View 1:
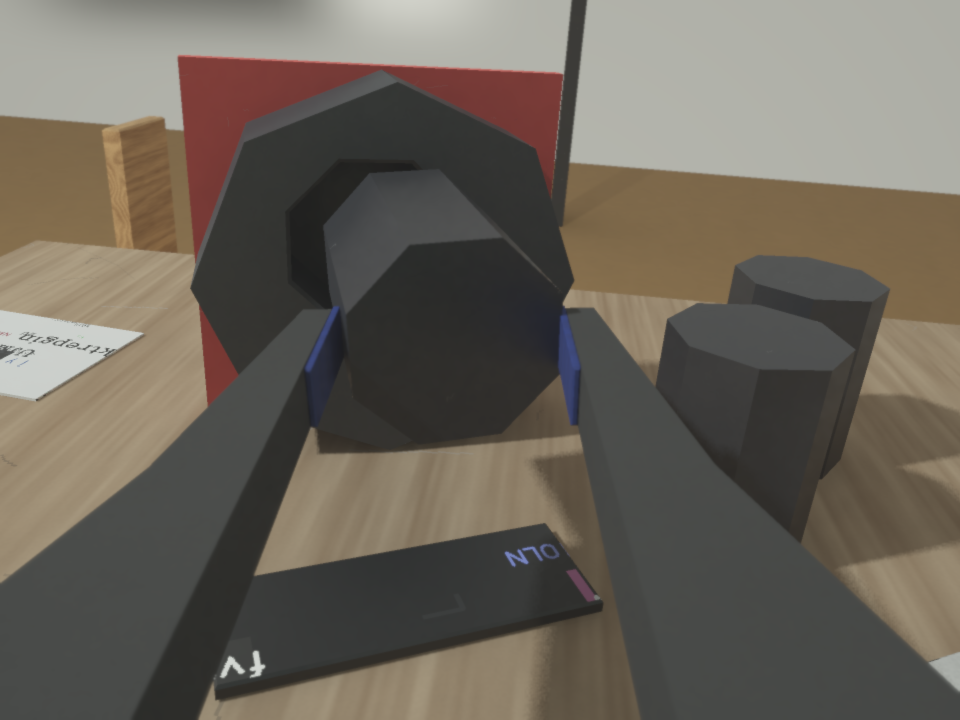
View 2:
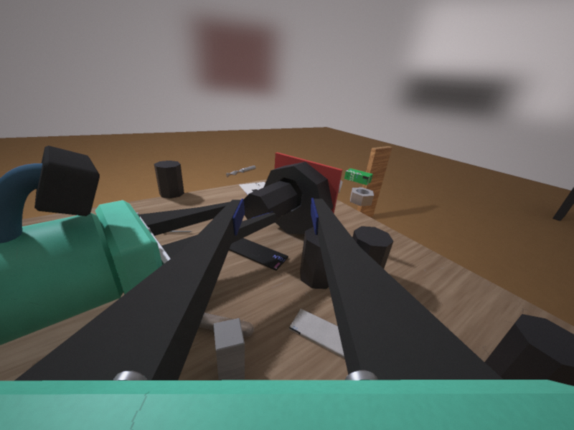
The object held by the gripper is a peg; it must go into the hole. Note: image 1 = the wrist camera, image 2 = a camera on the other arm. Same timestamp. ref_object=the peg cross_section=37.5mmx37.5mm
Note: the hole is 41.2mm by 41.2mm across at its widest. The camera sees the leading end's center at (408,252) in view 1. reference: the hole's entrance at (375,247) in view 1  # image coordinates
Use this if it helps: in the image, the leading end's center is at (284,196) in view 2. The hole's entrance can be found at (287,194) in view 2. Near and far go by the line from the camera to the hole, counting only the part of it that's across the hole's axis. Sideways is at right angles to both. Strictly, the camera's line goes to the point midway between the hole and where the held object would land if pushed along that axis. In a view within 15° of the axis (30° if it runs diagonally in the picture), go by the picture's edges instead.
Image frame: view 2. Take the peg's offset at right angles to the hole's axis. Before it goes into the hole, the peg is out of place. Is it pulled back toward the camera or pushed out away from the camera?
Pulled back
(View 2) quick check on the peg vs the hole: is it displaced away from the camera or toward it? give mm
toward the camera, 7 mm
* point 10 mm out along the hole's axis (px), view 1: (381,259)
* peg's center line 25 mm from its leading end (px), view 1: (428,289)
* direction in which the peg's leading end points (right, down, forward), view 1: [-0.24, -0.42, 0.88]
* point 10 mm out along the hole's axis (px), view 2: (283,196)
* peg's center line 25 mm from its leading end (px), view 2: (271,202)
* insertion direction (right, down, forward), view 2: [0.58, -0.35, 0.74]
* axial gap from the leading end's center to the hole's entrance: 16 mm
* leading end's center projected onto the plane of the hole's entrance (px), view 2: (291,193)
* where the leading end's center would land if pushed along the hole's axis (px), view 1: (398,233)
